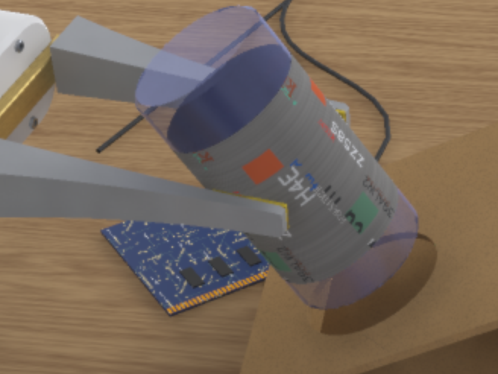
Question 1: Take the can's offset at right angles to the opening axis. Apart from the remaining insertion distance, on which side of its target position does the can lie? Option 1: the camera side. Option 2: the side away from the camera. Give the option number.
1
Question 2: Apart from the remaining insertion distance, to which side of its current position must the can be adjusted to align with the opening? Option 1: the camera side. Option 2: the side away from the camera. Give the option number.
2
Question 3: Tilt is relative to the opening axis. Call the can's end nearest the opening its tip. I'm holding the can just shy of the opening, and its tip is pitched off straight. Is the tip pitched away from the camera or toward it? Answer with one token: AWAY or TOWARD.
AWAY
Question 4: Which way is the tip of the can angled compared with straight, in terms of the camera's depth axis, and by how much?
Away from the camera, 2°
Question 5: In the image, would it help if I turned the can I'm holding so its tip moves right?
No
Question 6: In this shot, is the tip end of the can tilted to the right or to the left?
It's tilted to the right.
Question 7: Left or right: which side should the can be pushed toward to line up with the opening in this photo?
left
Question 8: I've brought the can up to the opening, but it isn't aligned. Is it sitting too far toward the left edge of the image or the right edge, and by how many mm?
The right edge, 2 mm
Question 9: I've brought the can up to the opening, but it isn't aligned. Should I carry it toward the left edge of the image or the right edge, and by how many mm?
The left edge, 2 mm
